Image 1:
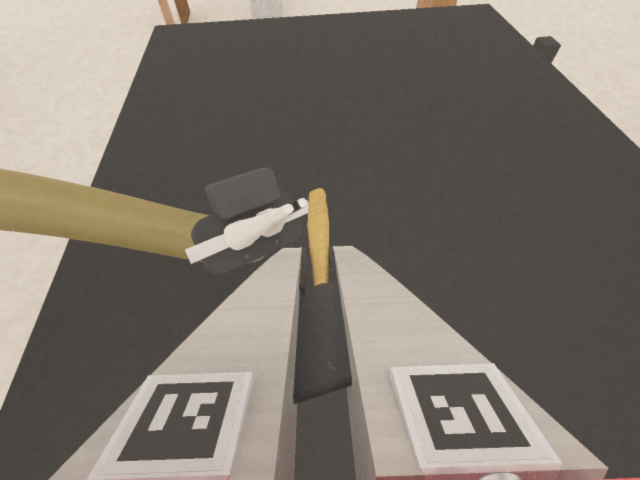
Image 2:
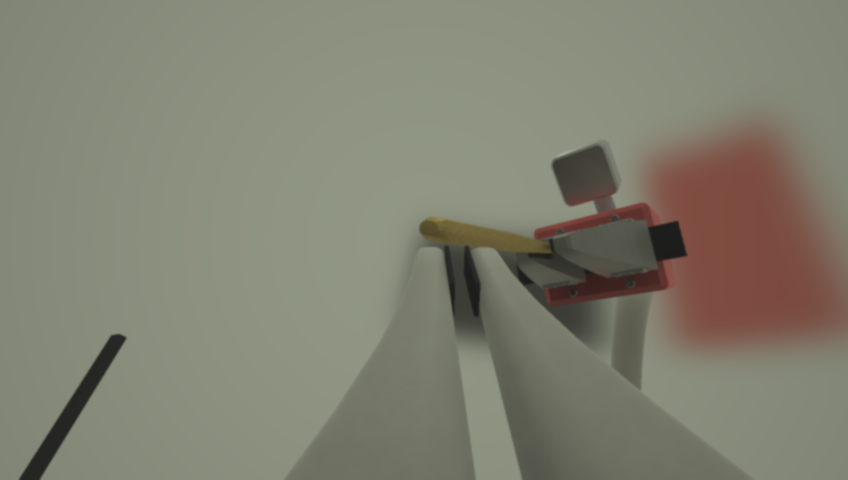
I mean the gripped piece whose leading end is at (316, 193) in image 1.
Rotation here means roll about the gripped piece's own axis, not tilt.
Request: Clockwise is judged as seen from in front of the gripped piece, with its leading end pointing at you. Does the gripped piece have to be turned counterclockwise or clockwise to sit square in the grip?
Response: counterclockwise
